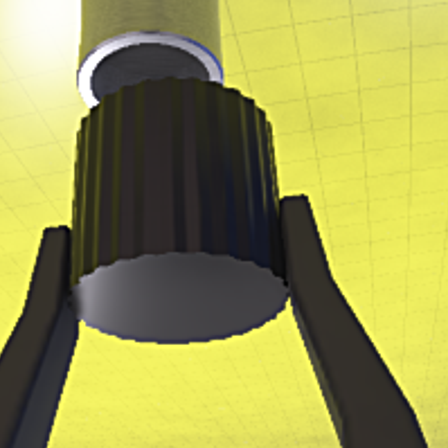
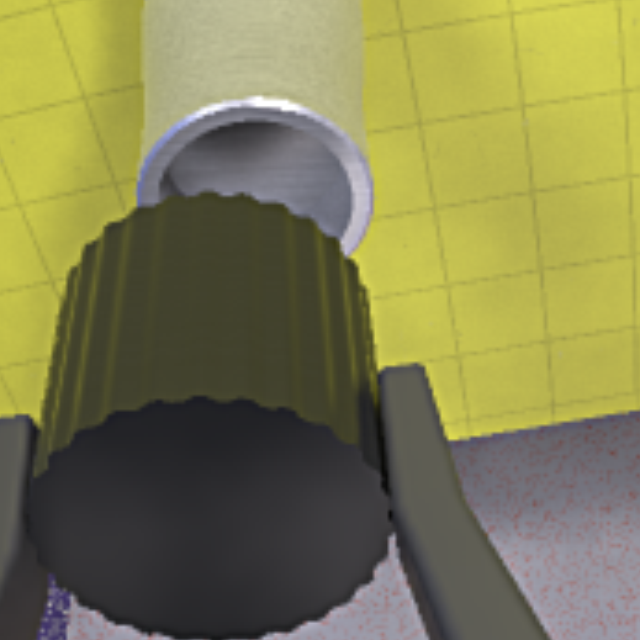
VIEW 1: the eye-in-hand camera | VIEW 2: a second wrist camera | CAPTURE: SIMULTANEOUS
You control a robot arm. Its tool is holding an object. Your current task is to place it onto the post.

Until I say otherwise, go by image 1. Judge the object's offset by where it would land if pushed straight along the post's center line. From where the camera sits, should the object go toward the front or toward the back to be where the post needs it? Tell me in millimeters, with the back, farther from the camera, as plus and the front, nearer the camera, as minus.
+4.2 mm
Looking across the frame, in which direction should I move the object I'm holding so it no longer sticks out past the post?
To the left.
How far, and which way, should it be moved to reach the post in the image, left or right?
4.4 mm left
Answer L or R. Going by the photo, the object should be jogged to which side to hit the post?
L
